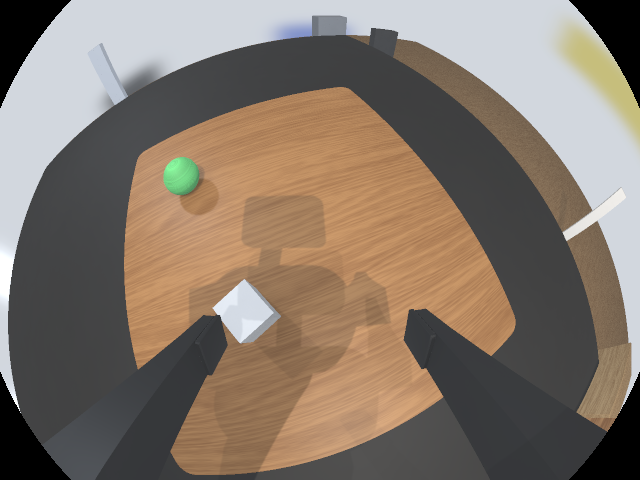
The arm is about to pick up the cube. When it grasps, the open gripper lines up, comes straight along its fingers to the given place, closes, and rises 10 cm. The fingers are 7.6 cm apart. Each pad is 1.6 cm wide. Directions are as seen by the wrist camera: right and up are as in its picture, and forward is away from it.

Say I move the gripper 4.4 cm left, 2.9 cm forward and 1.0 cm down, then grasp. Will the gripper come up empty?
Yes.
